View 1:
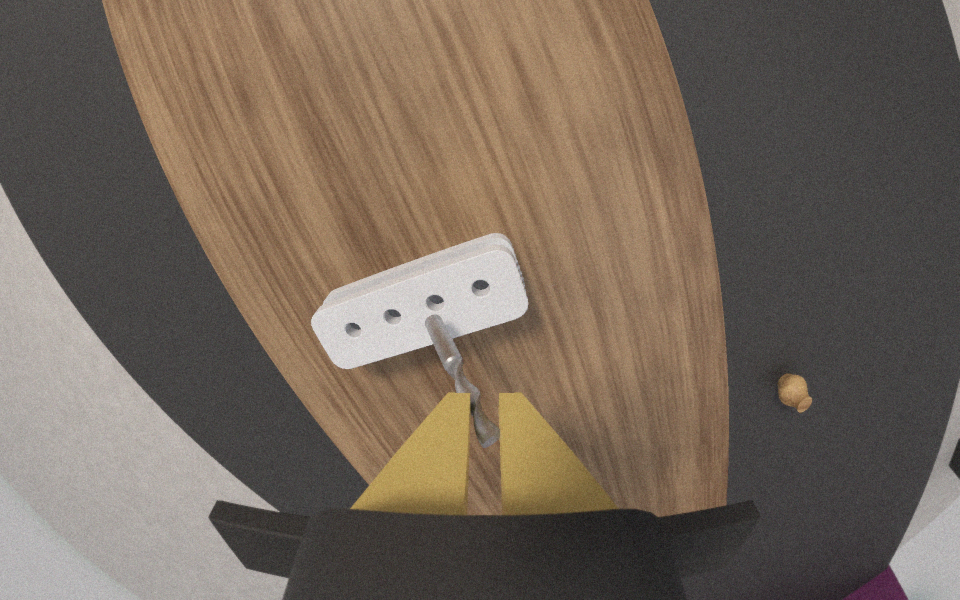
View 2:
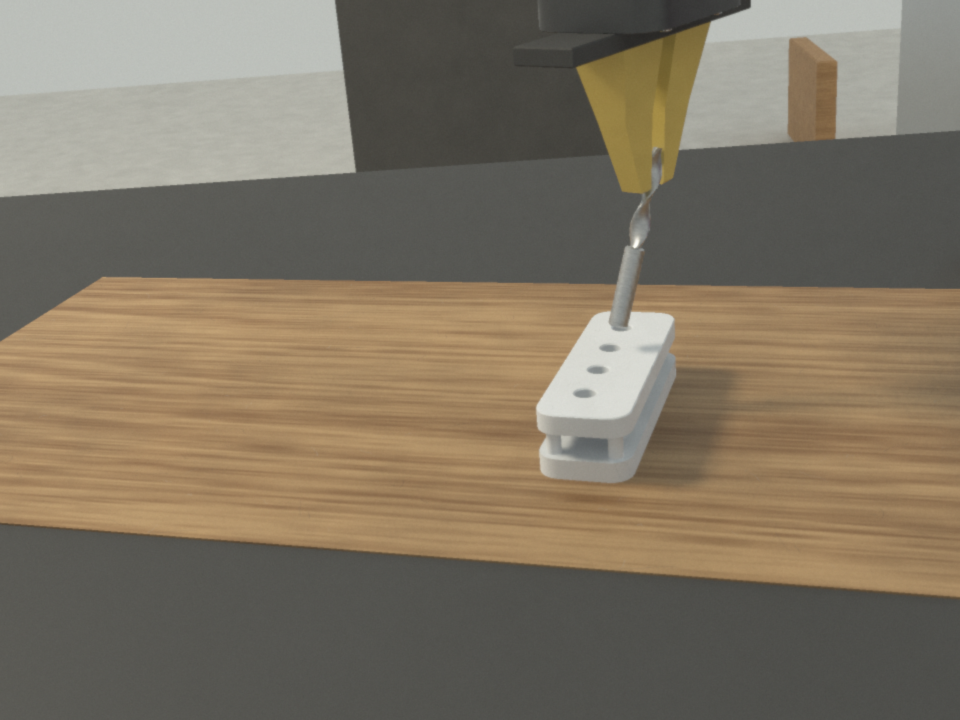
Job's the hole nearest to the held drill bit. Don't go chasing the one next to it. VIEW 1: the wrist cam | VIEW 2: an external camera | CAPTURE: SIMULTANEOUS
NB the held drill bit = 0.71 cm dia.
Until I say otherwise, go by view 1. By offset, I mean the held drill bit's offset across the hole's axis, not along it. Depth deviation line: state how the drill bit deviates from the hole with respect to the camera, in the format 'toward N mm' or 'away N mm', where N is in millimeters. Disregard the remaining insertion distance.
away 3 mm
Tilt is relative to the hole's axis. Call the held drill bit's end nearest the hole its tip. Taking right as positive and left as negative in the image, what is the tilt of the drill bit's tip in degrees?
-21°
